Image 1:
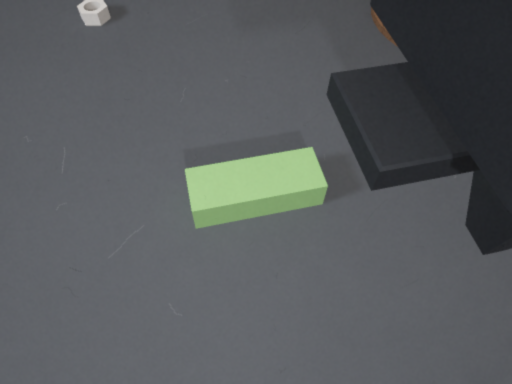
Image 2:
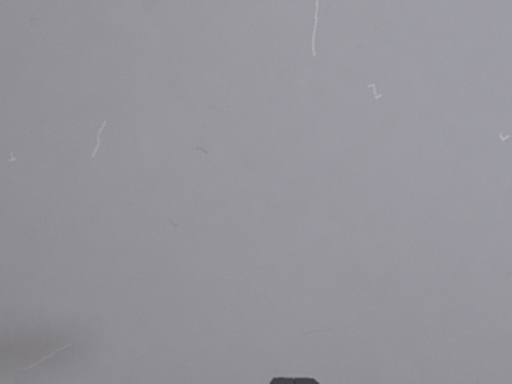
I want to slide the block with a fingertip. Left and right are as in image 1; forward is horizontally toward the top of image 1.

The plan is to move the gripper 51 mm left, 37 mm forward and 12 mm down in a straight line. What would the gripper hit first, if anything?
Nothing
